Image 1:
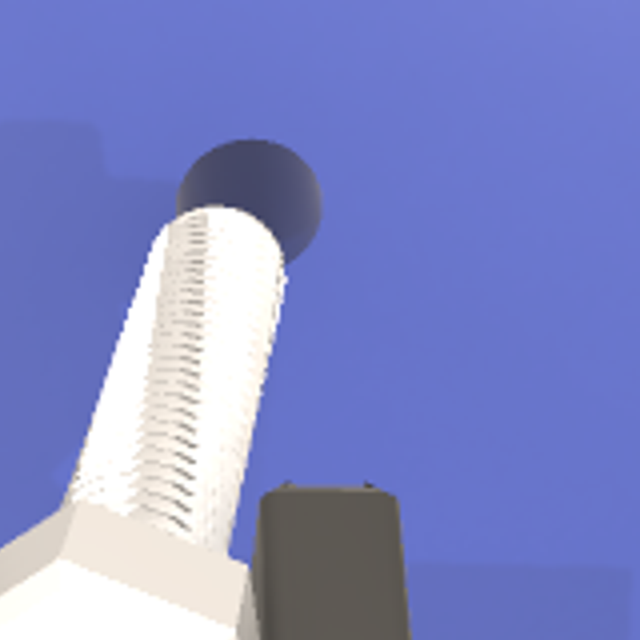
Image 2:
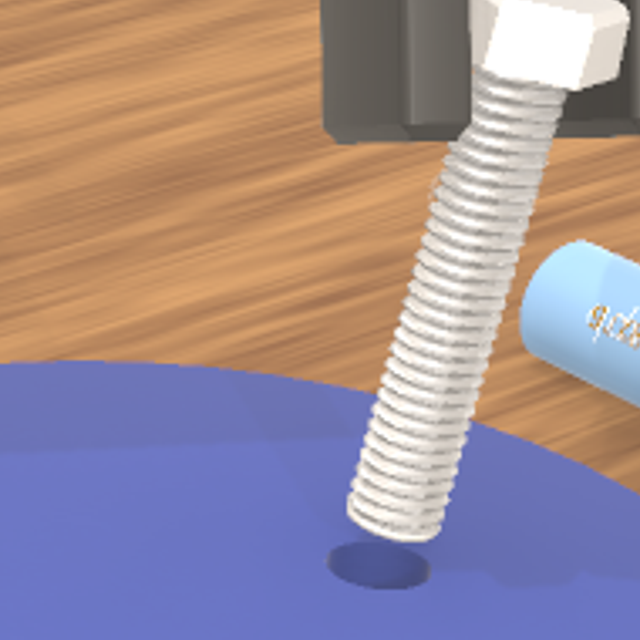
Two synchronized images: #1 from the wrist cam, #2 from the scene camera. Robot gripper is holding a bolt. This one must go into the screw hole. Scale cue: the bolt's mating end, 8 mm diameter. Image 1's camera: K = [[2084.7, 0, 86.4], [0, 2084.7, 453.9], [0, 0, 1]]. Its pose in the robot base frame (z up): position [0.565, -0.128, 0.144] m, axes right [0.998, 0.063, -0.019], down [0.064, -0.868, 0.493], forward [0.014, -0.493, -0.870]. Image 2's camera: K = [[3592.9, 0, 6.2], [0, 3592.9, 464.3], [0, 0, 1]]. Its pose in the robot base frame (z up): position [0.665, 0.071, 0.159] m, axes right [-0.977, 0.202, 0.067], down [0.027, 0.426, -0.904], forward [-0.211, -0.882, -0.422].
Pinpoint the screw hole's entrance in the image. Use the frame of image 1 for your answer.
(249, 208)
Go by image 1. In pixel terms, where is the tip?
(218, 267)
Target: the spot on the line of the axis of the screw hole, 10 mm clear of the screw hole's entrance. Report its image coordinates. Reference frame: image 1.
(257, 280)
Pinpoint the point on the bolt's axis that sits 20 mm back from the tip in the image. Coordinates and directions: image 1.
(173, 425)
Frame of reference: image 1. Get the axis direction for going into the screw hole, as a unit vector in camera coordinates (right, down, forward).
[0.02, -0.49, 0.87]
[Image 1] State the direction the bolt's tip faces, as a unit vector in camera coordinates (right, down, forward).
[0.17, -0.47, 0.87]
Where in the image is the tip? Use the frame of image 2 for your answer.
(391, 521)
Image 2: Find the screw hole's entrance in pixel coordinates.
(378, 565)
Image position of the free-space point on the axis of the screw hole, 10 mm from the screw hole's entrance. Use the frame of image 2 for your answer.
(392, 453)
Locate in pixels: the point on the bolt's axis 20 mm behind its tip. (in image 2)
(456, 296)
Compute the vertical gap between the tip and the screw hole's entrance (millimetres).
2.6 mm
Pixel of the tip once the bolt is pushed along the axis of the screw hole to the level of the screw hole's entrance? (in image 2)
(387, 550)
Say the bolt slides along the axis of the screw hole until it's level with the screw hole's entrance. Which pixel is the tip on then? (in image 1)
(217, 248)
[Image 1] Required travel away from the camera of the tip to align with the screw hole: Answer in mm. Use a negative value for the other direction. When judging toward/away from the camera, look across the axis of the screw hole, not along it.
-2.3
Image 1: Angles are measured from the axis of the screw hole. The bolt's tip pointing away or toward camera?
away
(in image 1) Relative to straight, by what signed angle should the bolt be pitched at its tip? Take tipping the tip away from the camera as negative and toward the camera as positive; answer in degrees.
+2°
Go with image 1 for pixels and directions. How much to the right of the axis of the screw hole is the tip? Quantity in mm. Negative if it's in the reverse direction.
-2.1
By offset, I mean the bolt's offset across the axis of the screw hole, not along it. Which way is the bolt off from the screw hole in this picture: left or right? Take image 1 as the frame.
left
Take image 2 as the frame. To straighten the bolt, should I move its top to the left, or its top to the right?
Top to the left
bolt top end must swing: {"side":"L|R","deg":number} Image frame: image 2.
{"side":"L","deg":8}
